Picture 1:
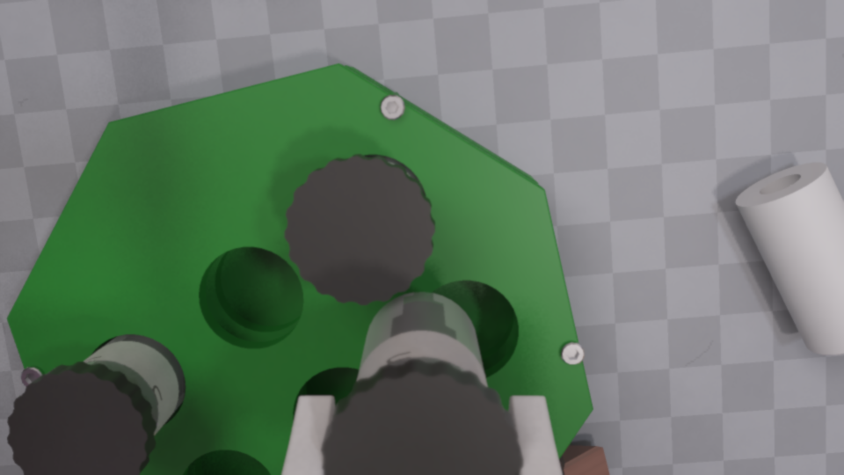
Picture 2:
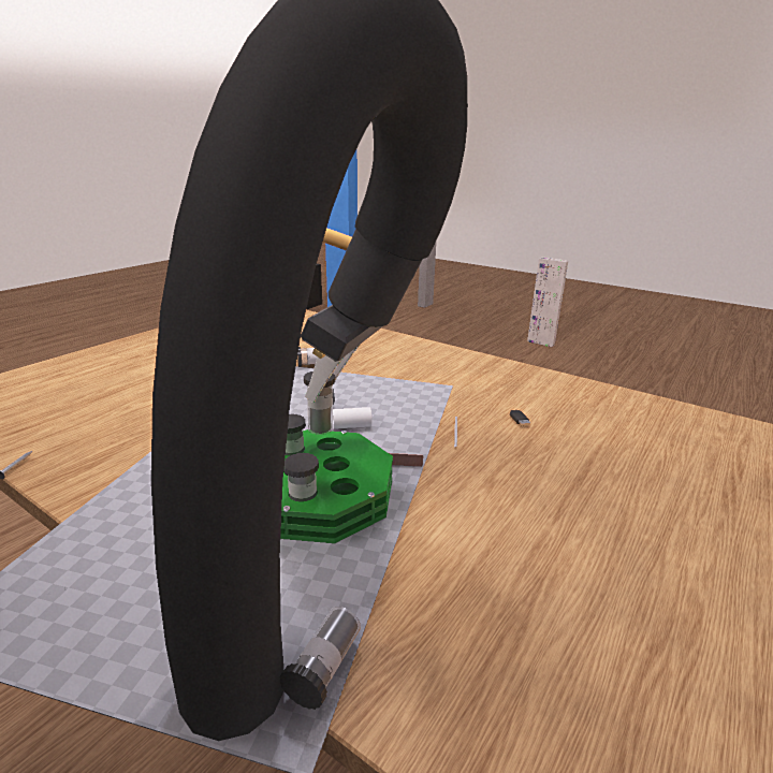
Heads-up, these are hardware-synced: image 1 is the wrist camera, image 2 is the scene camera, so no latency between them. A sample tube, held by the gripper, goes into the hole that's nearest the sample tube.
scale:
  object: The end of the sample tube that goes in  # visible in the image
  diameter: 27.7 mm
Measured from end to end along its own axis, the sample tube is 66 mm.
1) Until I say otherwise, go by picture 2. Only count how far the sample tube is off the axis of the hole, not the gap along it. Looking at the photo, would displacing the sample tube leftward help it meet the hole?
No
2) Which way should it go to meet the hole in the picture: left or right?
Right
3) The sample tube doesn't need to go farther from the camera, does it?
Yes, it does.
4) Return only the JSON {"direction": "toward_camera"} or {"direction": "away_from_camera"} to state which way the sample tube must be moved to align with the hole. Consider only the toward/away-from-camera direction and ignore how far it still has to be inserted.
{"direction": "away_from_camera"}
